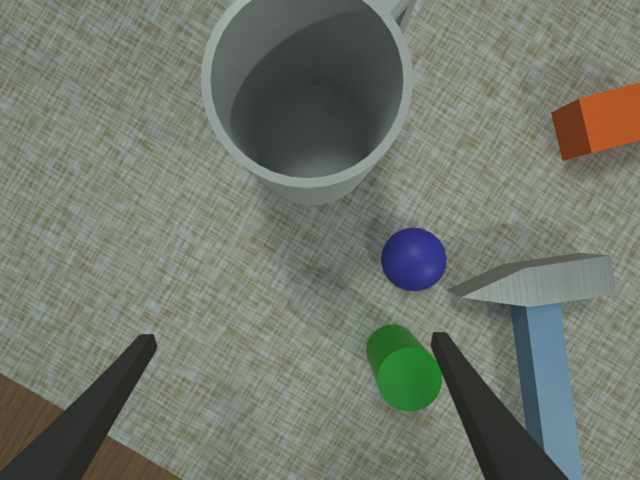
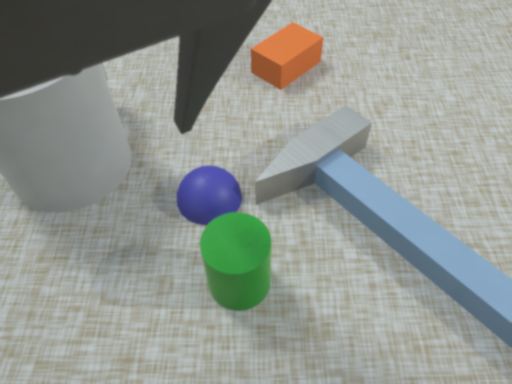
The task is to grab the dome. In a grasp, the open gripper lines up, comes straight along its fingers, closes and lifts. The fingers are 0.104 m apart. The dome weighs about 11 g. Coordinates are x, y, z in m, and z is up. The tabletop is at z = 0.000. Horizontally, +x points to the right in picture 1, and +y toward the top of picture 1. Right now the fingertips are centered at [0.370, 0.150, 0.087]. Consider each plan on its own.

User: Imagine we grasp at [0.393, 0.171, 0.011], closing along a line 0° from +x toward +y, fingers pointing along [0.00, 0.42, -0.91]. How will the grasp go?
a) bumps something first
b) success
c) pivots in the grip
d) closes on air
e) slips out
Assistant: a

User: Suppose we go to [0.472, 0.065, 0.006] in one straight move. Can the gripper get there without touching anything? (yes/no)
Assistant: no

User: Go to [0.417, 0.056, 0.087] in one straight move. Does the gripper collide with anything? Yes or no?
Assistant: No

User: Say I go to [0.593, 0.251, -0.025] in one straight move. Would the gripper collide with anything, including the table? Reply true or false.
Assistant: true
